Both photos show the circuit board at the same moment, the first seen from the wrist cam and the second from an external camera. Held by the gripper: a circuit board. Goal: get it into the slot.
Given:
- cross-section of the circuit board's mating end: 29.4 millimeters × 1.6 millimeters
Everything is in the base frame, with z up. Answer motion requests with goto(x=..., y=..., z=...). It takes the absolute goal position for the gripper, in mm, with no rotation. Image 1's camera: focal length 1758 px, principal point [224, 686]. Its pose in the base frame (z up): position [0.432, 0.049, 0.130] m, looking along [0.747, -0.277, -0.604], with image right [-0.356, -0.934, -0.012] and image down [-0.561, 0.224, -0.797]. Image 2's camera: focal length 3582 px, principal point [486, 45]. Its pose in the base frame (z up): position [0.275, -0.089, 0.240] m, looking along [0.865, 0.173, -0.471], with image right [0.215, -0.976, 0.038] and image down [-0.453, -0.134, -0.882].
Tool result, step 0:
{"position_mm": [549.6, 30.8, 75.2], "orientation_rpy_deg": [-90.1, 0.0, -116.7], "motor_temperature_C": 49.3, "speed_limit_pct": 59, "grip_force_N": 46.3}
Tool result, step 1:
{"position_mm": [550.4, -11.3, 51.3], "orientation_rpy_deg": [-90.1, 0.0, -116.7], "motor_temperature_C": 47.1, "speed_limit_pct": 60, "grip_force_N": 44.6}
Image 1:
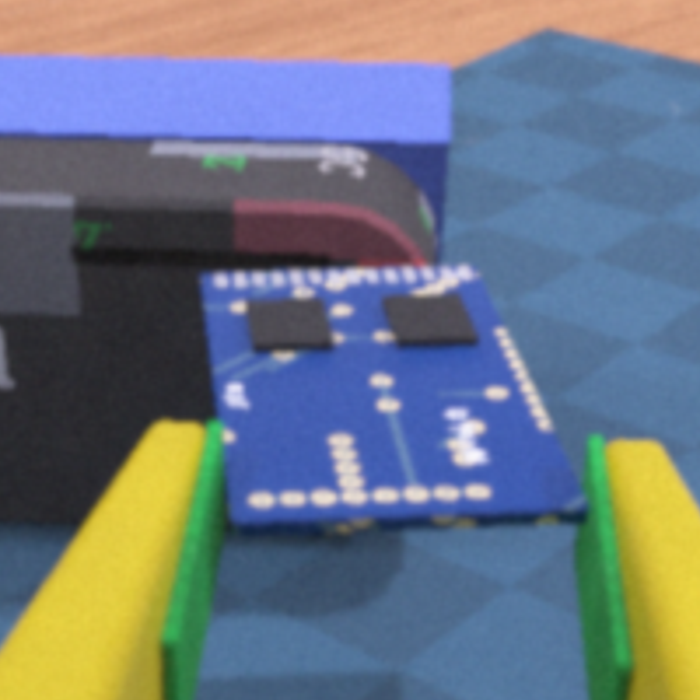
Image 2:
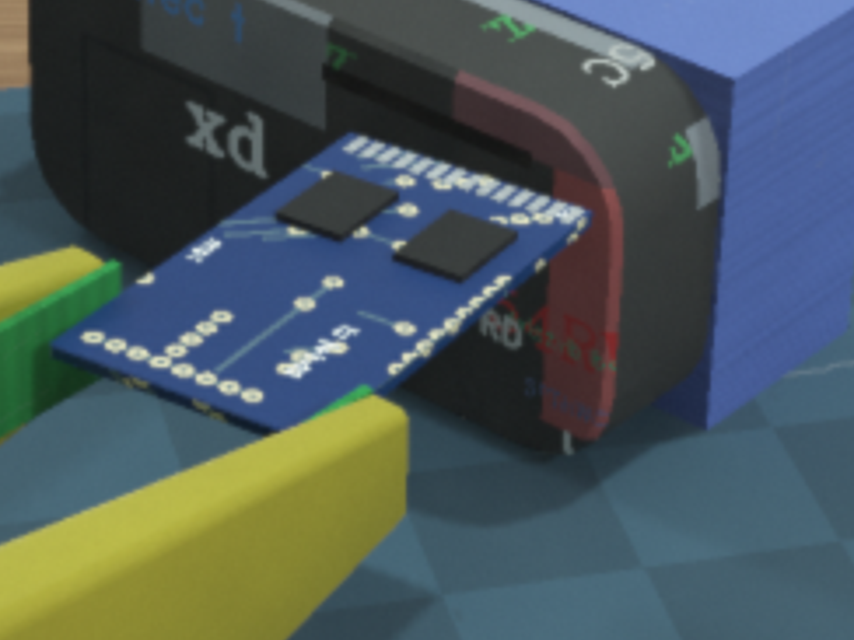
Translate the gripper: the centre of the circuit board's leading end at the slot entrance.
goto(x=568.8, y=-2.2, z=47.4)
